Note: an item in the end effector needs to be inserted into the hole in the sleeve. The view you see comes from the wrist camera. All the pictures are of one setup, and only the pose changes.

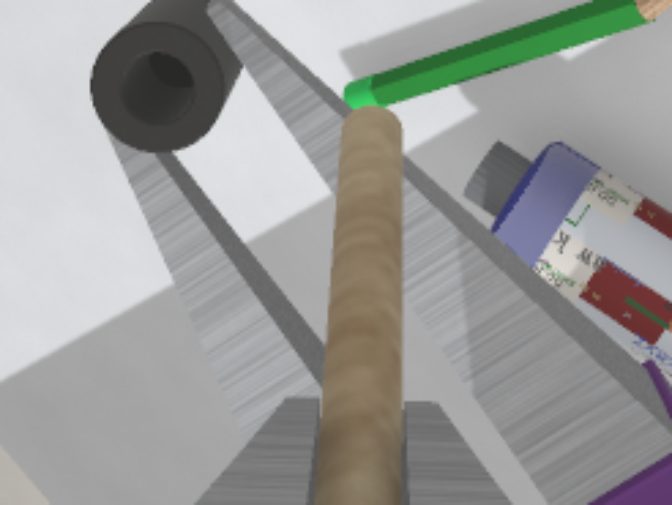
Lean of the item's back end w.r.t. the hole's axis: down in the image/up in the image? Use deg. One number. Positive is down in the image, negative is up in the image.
17

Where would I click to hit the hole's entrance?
[157, 88]

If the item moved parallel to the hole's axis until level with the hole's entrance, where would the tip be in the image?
[372, 106]

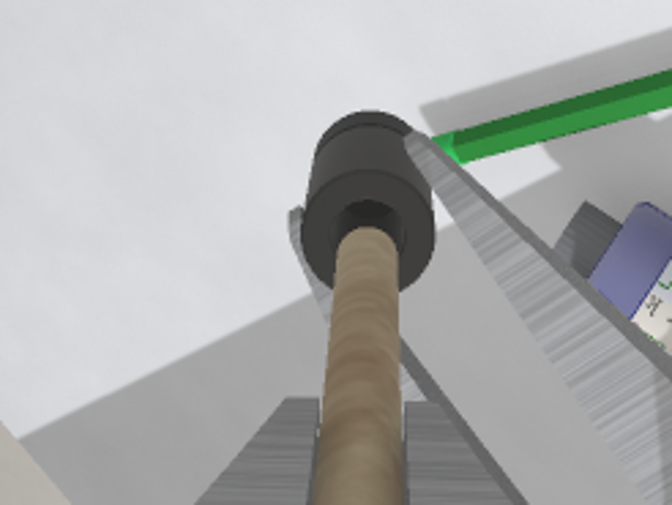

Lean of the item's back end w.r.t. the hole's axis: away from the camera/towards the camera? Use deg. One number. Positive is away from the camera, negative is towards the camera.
0

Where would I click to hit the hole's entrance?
[367, 235]

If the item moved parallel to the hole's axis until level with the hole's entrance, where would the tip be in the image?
[367, 235]

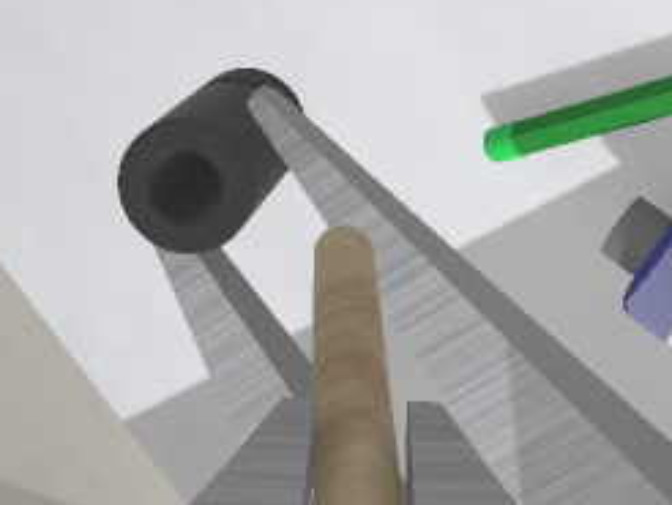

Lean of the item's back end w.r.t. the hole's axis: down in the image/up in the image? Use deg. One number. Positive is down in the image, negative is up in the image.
1

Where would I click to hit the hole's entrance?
[184, 187]

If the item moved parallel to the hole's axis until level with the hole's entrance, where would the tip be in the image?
[344, 251]

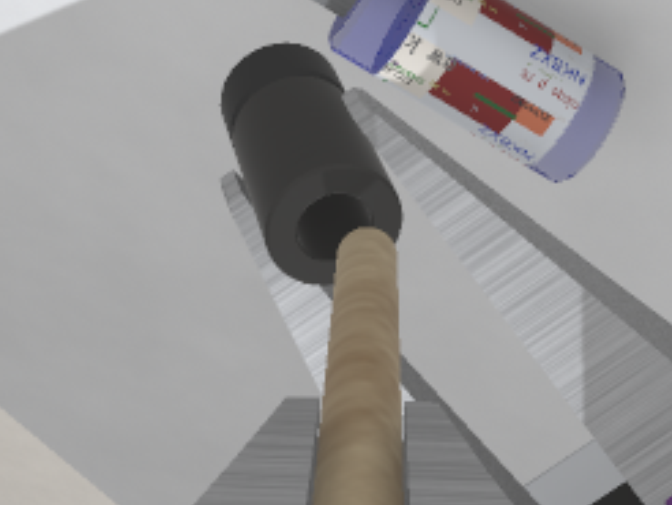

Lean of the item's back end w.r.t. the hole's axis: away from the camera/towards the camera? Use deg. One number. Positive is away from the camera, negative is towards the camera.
-20

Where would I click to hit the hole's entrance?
[334, 227]

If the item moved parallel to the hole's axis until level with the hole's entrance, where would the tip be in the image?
[361, 244]

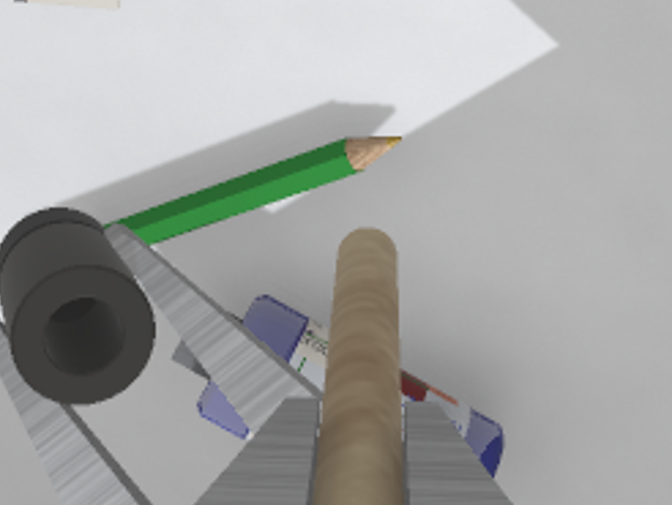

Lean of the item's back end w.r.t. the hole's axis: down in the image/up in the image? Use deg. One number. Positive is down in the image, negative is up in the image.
4

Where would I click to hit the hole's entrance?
[84, 336]

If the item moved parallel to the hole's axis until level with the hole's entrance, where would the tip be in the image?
[353, 245]

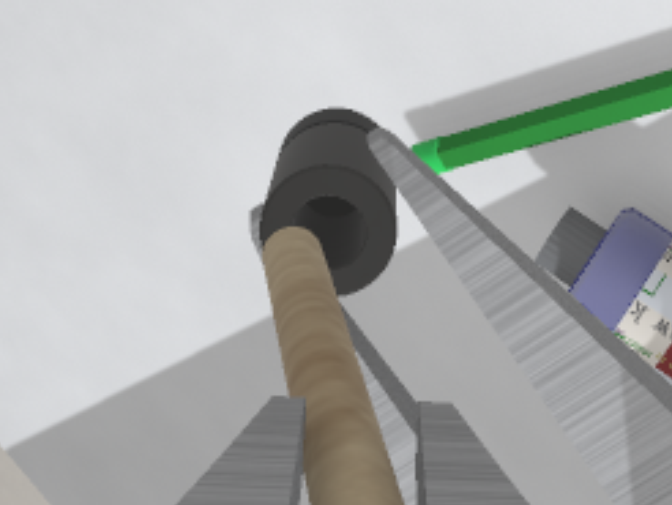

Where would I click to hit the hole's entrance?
[328, 232]

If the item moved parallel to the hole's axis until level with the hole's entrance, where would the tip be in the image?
[295, 240]

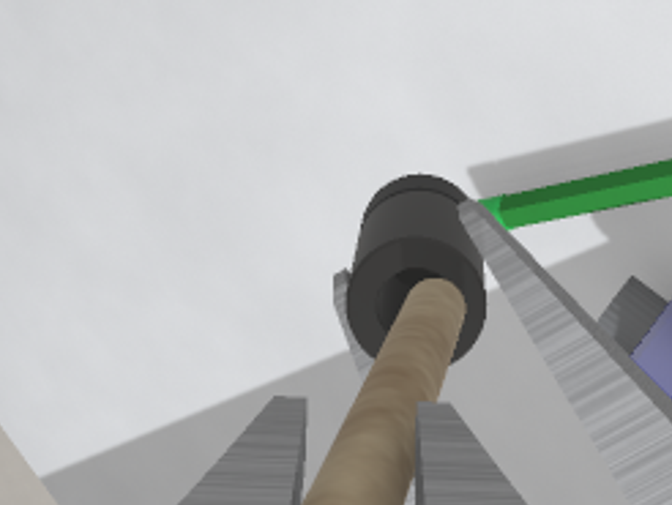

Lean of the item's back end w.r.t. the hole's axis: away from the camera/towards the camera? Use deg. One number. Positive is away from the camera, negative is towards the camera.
-4

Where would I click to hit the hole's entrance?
[415, 306]

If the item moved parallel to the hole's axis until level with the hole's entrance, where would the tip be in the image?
[435, 306]

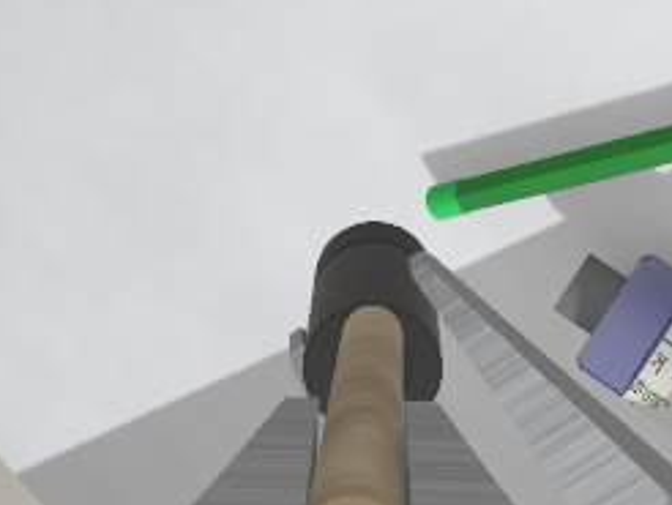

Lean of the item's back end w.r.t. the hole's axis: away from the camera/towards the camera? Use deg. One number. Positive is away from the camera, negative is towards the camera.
-10

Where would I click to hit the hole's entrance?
[372, 370]

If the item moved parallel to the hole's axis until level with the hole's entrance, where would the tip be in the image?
[372, 332]
